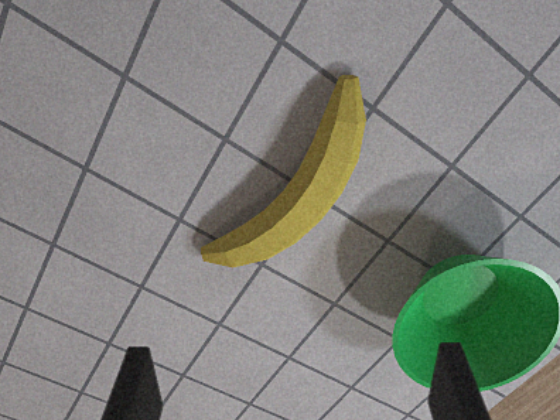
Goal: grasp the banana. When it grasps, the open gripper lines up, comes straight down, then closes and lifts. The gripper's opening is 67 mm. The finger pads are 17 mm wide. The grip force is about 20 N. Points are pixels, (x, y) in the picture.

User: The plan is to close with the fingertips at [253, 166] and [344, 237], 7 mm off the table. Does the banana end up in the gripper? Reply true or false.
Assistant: true
